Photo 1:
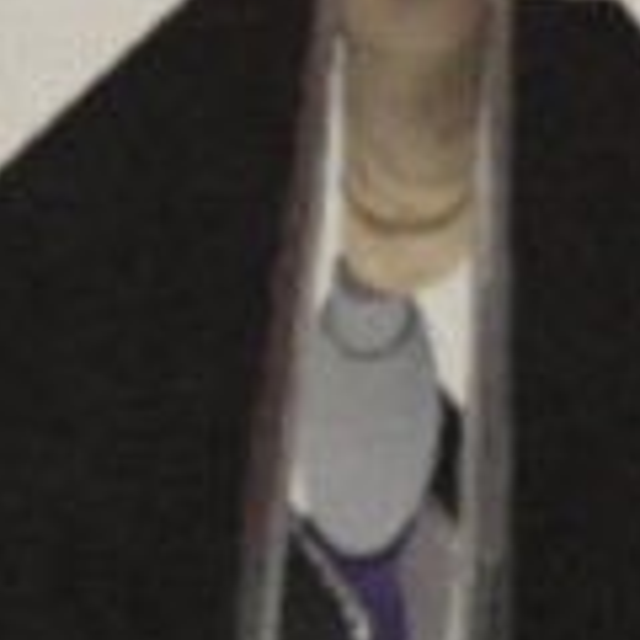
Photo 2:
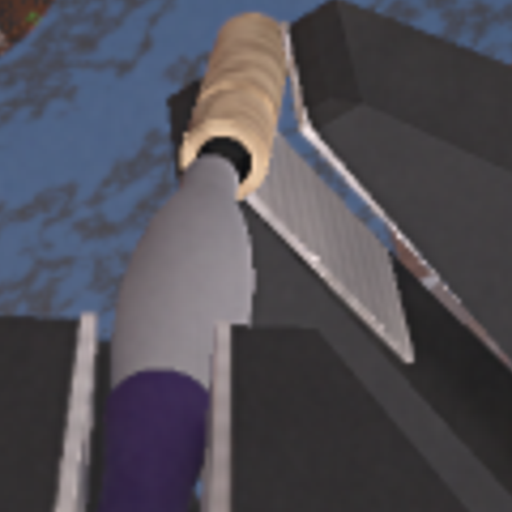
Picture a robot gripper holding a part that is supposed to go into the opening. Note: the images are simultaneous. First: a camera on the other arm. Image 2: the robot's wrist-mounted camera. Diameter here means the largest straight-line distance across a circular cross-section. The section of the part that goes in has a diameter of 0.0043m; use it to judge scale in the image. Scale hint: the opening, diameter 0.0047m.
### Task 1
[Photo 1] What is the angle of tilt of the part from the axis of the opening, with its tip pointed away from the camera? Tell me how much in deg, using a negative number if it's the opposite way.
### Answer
2
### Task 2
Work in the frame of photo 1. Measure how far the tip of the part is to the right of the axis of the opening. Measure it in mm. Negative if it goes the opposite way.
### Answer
-1.8
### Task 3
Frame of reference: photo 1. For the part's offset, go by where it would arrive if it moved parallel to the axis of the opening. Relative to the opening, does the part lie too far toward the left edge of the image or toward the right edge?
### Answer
It lies too far toward the left edge.
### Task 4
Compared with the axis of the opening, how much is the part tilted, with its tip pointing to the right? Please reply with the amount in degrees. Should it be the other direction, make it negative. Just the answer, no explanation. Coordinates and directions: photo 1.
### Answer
1
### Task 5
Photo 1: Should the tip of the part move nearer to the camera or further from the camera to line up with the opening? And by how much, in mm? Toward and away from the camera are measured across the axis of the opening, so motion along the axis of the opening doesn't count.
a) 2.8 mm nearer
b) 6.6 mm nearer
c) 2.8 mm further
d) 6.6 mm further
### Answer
a
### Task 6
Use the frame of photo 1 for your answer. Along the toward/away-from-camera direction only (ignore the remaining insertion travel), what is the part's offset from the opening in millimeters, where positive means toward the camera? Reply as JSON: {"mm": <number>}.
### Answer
{"mm": -2.8}
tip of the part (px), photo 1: (371, 266)
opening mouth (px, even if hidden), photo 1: (406, 229)
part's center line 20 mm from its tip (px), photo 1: (364, 440)
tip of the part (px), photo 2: (210, 180)
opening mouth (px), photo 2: (223, 162)
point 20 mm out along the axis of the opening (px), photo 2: (189, 295)
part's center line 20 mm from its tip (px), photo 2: (179, 333)
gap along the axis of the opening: 9.4 mm
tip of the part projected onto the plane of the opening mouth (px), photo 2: (225, 124)
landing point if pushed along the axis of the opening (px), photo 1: (372, 179)
